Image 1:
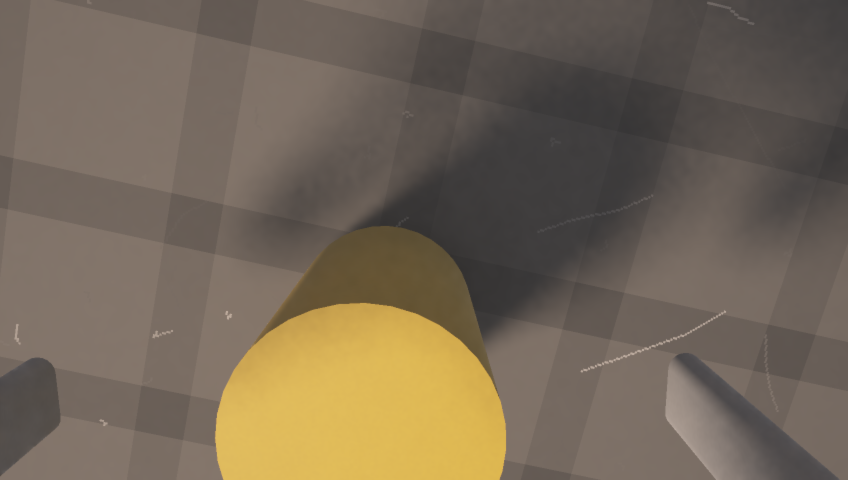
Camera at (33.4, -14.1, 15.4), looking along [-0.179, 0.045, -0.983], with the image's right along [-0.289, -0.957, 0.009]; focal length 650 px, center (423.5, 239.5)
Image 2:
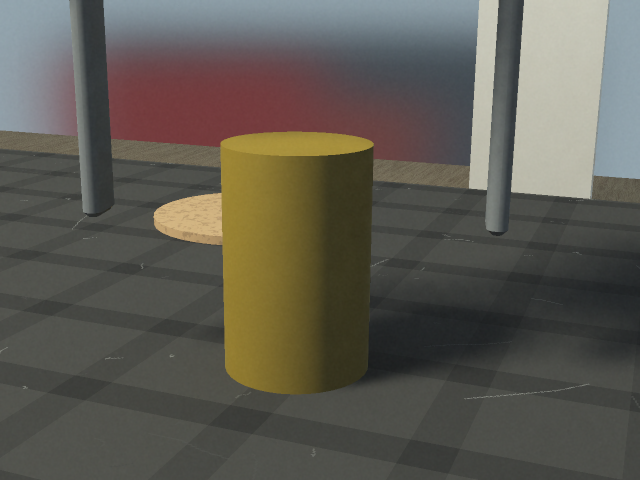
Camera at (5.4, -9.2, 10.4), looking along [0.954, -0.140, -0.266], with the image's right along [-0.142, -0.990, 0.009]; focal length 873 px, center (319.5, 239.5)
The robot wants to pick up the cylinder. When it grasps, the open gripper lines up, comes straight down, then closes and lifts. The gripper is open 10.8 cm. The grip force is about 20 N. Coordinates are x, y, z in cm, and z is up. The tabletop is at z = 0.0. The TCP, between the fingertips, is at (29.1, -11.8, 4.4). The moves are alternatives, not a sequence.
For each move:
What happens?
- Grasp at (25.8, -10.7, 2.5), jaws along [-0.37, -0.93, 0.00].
The fingers miss it, and close on air.
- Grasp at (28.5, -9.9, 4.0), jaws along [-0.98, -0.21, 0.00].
It slips out as the fingers close.
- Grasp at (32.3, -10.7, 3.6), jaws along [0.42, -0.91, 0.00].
The fingers miss it, and close on air.
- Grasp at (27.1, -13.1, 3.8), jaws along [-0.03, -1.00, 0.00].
It slips out as the fingers close.
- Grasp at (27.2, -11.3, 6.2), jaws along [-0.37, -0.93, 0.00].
It slips out as the fingers close.
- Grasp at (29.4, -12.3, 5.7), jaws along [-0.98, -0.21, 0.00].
It's held firmly, and lifts cleanly.
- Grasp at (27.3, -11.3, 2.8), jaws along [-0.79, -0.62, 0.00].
It slips out of the fingers as they lift.
